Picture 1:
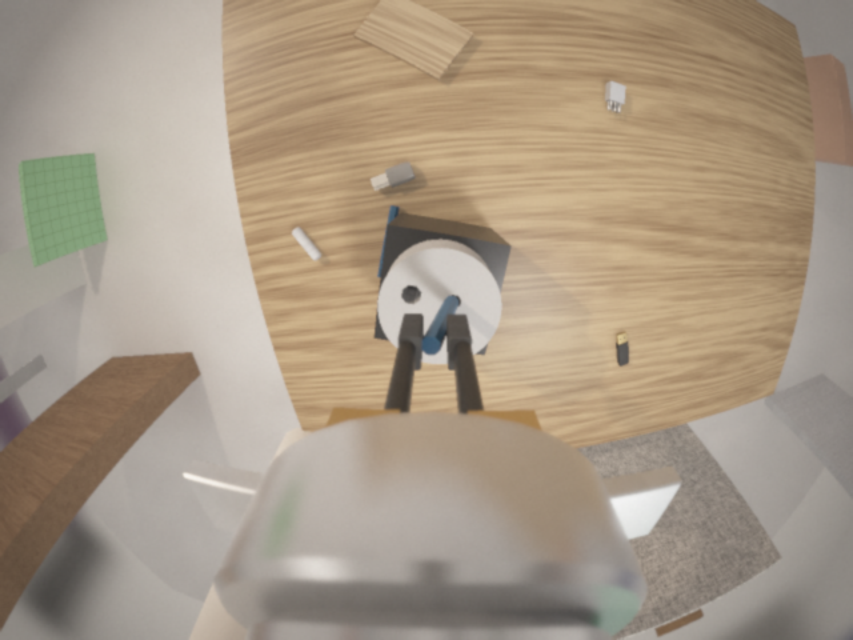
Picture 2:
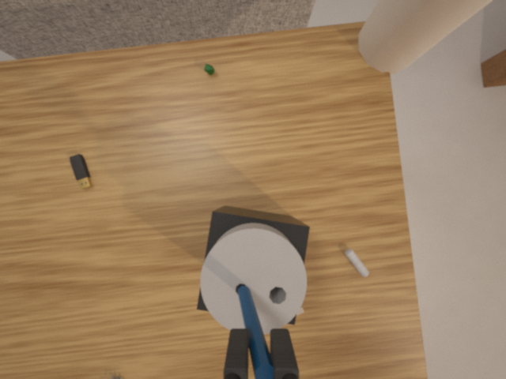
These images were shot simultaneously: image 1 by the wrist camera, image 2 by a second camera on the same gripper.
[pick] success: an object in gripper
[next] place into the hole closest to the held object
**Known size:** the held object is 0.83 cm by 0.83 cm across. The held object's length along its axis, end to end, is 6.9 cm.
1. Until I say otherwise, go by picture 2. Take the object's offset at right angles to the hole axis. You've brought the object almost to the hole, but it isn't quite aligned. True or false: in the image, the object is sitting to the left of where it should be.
False
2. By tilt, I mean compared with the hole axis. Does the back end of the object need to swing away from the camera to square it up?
No
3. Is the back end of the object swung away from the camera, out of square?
Yes
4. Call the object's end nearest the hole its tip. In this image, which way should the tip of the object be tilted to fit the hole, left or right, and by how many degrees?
Right, 10 degrees
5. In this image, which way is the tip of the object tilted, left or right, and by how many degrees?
Left, 10 degrees
